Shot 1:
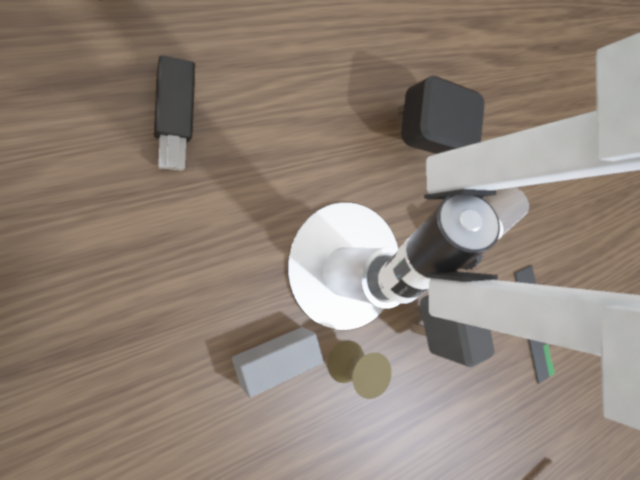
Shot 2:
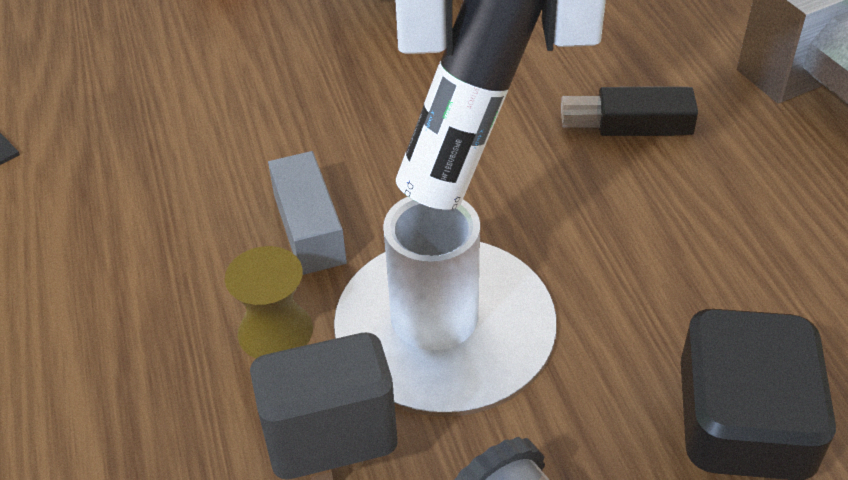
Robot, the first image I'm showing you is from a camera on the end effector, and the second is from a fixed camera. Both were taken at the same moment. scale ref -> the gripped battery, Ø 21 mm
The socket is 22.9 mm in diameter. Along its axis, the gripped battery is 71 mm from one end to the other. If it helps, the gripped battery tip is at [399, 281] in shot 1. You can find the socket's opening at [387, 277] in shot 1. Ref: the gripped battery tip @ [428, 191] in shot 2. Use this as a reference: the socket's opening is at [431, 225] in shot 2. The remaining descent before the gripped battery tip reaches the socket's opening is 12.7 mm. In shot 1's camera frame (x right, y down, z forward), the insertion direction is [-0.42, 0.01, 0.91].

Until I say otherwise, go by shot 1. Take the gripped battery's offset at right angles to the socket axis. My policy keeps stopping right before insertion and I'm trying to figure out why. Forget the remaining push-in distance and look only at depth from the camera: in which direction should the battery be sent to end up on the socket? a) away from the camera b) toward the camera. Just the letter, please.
a
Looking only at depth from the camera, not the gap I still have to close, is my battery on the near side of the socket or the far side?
It's on the near side.
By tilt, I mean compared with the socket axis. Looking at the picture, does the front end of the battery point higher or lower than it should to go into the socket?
lower
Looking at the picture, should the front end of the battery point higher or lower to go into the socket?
higher
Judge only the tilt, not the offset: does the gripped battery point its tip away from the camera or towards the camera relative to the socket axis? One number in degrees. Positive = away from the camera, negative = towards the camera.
19.8
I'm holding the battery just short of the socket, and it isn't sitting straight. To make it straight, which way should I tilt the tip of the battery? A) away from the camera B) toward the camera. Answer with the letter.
B
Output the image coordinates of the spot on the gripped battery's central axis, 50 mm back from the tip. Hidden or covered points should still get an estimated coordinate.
[443, 243]
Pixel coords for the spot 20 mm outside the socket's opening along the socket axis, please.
[413, 281]
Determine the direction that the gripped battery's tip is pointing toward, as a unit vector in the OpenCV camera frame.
[-0.13, 0.37, 0.92]
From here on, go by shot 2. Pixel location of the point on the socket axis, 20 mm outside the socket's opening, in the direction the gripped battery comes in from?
[430, 178]
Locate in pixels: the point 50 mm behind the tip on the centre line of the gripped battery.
[488, 40]
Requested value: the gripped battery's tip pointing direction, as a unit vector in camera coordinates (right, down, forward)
[-0.33, 0.82, 0.47]
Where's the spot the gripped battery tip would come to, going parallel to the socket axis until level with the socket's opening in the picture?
[429, 220]
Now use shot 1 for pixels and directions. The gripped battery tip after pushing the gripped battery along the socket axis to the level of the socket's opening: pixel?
[384, 279]
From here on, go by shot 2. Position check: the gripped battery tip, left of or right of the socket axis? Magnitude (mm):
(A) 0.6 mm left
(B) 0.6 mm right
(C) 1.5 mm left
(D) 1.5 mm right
A
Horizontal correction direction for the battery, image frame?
right
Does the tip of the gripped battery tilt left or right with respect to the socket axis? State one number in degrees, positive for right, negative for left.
-21.1
